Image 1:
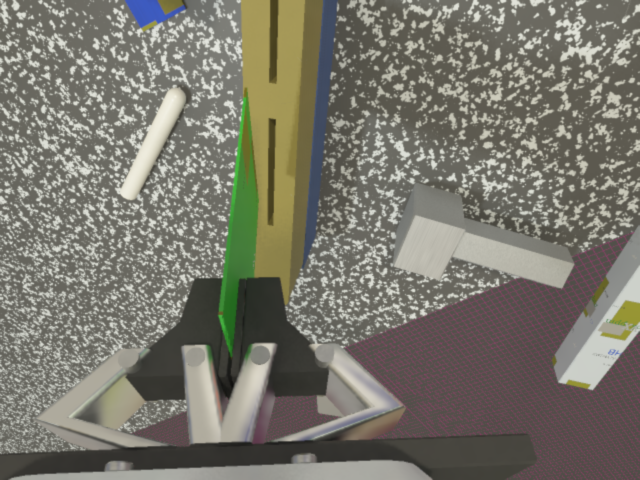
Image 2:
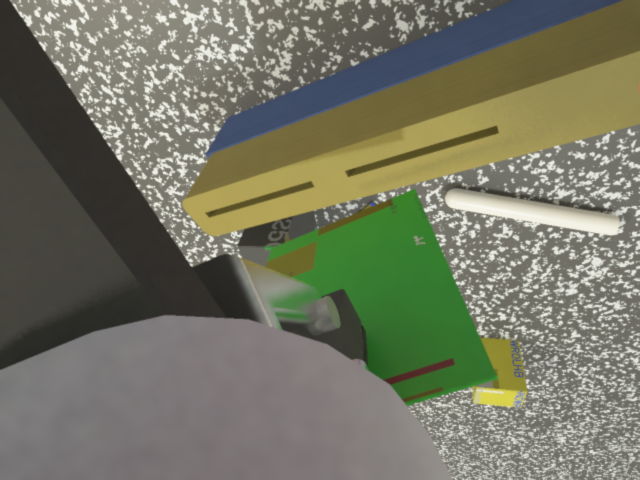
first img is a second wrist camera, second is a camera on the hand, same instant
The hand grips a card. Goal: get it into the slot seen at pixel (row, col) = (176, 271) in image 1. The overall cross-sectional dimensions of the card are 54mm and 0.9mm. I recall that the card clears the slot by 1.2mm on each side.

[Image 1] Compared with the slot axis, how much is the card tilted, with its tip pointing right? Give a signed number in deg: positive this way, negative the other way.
-14
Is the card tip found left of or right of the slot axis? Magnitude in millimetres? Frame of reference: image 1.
3.0 mm right
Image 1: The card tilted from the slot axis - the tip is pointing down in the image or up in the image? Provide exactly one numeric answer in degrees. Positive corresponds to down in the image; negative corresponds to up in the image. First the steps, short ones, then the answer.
Tip at [252, 150]
50 mm back along its center line: [244, 255]
If it were straight, that would be at [196, 220]
The difference has a component of 37.3 px down in the image
At about 2.75 px/mm, that's 37.3 / 2.75 = 13.6 mm
Its tail end leans asin(13.6 / 50) = 16° that way, so its tip points up in the image
Answer: -16
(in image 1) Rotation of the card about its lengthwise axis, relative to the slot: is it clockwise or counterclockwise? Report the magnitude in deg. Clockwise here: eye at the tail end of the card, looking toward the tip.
1° counterclockwise
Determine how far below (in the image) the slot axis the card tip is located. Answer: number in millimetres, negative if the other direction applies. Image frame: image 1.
-25.7
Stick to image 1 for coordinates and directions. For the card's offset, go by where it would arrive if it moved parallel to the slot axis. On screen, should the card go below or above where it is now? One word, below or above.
below
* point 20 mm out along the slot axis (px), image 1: [257, 197]
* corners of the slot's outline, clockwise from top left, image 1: [268, 117], [275, 119], [273, 226], [267, 224]
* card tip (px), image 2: [340, 220]
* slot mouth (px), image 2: [416, 153]
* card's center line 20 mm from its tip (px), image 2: [339, 246]
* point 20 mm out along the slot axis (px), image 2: [415, 187]
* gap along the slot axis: 28.6 mm
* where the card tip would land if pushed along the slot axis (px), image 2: [350, 170]
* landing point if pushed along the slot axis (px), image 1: [274, 124]
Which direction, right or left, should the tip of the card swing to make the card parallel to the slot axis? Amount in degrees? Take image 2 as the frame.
6° right
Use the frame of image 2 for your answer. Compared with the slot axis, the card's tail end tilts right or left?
right
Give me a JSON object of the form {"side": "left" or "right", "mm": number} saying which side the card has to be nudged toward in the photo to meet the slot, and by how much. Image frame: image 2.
{"side": "right", "mm": 23.5}
